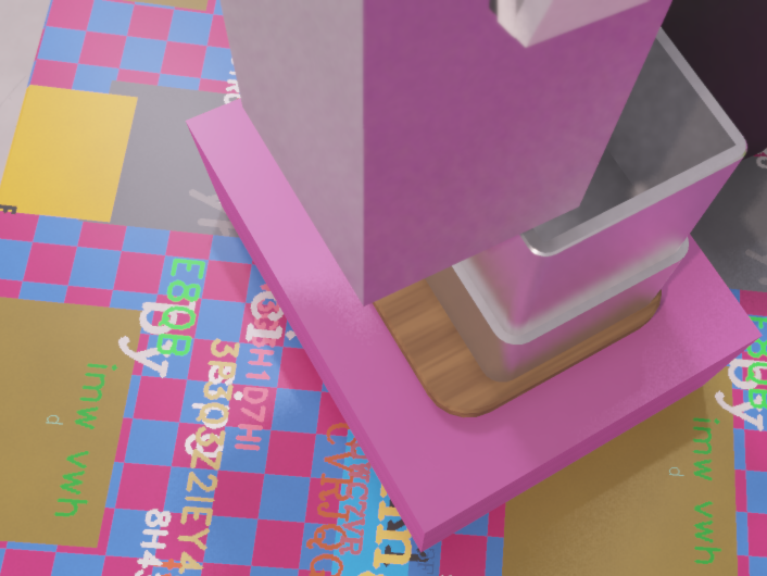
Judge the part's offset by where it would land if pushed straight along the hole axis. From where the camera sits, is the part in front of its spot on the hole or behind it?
in front
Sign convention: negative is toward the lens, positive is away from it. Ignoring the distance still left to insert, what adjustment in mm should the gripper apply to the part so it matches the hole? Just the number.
23.6
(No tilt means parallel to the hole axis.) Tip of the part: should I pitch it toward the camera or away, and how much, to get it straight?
Away, 3°
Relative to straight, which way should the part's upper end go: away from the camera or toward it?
Its upper end should go toward the camera.
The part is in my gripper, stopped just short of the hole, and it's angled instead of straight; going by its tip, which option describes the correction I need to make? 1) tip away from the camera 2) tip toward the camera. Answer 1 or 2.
1
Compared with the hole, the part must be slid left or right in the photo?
Right
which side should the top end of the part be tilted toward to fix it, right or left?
left
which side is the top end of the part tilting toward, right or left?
right
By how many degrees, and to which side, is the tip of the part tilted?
2° to the left
